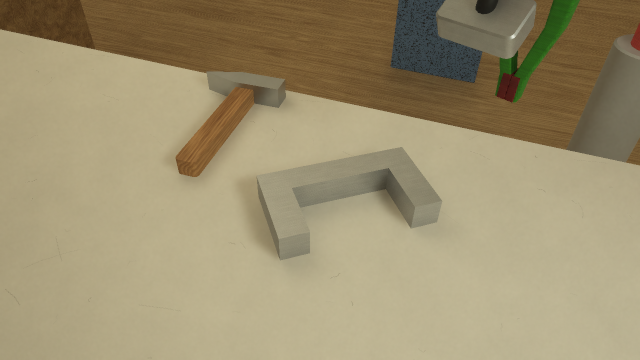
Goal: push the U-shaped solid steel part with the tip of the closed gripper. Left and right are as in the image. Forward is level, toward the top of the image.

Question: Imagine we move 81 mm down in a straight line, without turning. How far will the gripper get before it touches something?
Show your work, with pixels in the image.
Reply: Path of the gripper's tip: (508, 95) to (488, 157)
Height above the table: 64 mm to -17 mm
After 64 mm, a finger hits the table at (495, 152).
Answer: About 64 mm
